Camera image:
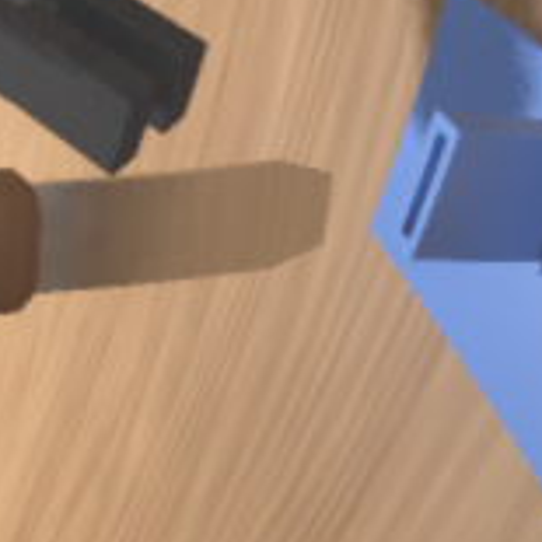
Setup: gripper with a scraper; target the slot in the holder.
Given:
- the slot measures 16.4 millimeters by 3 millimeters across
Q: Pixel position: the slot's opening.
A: (424, 186)
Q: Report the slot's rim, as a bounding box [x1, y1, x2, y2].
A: [400, 129, 447, 241]
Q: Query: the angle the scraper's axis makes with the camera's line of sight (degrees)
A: 62 deg
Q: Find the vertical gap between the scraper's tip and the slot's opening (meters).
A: 0.021 m
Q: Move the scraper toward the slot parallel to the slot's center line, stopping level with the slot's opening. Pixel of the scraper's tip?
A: (445, 213)
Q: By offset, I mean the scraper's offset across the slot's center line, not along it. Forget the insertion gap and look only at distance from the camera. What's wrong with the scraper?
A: Too close to the camera.
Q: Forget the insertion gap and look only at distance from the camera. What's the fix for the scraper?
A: Move it away from the camera.
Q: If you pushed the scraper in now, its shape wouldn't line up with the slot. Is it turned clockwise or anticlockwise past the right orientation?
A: It's turned anticlockwise past it.
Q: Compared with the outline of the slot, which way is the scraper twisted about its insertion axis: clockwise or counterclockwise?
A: It's twisted counterclockwise.
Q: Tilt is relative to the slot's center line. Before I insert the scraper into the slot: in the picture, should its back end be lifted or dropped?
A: Lifted
